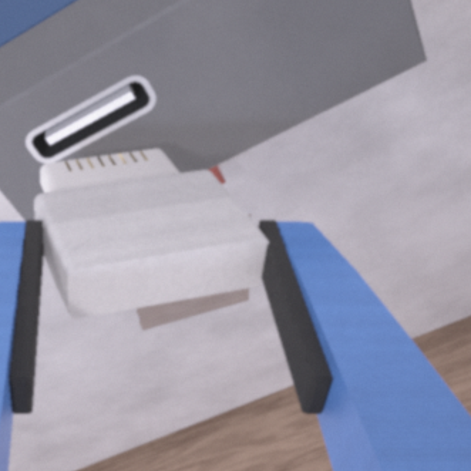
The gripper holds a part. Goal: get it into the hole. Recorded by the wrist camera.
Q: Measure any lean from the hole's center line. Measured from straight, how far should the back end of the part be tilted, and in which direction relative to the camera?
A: 5°, away from the camera
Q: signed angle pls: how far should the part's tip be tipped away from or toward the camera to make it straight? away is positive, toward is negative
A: -5°
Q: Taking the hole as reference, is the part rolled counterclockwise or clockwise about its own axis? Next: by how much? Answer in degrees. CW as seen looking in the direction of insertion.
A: clockwise, 30°
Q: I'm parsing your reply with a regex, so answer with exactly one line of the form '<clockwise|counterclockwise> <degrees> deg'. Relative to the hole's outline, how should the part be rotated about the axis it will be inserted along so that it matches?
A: counterclockwise 30 deg
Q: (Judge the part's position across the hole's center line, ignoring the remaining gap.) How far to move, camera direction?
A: 3.6 mm toward the camera.
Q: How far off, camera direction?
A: 3.6 mm too far from the camera.
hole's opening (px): (89, 121)
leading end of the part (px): (102, 168)
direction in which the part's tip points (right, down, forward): [-0.25, -0.56, 0.79]
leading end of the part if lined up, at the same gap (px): (93, 150)
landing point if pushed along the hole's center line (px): (98, 138)
